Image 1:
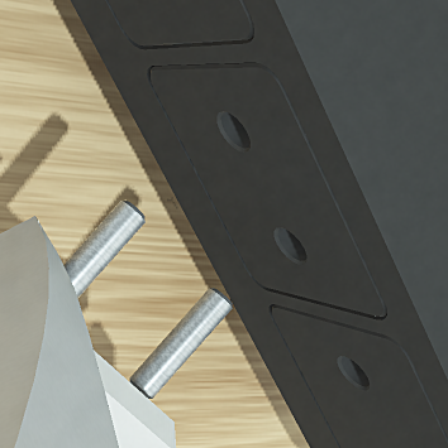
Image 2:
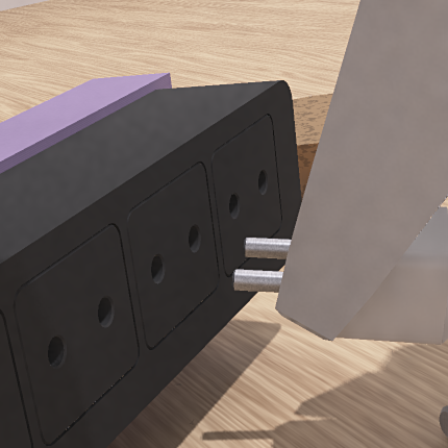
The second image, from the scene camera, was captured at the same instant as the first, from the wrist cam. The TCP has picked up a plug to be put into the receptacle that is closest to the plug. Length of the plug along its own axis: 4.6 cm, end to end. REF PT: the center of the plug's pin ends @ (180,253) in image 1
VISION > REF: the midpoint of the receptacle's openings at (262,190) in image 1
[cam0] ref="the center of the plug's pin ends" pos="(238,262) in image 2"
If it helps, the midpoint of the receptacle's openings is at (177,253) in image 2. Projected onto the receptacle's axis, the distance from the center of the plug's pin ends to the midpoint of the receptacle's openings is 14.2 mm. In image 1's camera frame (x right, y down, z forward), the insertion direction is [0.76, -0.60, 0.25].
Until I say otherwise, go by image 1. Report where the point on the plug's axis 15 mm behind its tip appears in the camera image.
(107,335)
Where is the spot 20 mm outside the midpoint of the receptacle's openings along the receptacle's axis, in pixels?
(154,275)
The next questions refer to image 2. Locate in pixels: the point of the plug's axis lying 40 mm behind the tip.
(430,273)
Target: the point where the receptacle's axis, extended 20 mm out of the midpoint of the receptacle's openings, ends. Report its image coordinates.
(261,254)
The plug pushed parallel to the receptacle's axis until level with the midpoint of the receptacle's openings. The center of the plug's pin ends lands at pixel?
(180,261)
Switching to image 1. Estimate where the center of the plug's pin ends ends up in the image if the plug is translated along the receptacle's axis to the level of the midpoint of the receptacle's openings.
(255,194)
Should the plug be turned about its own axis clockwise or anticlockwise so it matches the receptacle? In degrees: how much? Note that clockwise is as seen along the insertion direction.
0 degrees
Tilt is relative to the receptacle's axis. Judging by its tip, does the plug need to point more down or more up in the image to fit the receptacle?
down
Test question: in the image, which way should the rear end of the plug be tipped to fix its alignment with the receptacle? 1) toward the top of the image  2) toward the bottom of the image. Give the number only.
1
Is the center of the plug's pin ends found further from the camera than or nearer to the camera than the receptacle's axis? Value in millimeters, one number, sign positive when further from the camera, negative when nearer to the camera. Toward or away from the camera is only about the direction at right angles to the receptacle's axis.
2.5
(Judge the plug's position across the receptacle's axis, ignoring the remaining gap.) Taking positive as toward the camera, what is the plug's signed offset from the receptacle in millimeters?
-2.5 mm
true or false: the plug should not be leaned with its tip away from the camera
false
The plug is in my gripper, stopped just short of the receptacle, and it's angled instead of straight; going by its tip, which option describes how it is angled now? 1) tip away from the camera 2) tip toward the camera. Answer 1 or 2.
2
